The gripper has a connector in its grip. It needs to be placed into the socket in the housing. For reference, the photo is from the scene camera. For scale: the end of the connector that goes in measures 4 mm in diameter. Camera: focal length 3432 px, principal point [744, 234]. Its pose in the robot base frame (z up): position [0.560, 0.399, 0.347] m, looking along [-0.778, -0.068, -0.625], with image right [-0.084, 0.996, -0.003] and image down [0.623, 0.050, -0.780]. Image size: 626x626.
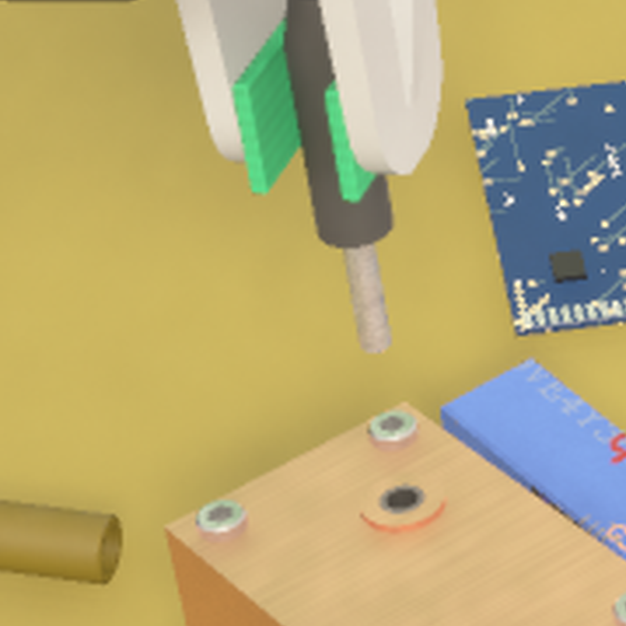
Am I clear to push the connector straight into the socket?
Yes. It's lined up and straight, so push it straight in.

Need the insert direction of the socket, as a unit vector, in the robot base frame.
[0.09, 0.09, -0.99]

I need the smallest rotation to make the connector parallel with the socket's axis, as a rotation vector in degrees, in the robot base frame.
[0, 0, 0]

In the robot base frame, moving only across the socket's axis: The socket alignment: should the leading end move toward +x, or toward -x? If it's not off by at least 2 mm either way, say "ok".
ok

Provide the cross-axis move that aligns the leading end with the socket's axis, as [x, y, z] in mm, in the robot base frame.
[0.0, -0.1, 0.0]

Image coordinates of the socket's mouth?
[402, 499]

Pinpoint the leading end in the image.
[376, 347]

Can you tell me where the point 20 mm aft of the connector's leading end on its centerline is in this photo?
[353, 213]

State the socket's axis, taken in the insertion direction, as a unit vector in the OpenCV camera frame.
[0.08, 0.83, 0.54]

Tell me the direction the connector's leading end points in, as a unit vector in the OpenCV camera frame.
[0.08, 0.83, 0.55]

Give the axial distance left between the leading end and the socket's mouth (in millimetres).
24

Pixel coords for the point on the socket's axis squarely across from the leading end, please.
[375, 347]

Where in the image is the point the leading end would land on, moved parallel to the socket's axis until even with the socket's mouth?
[402, 499]
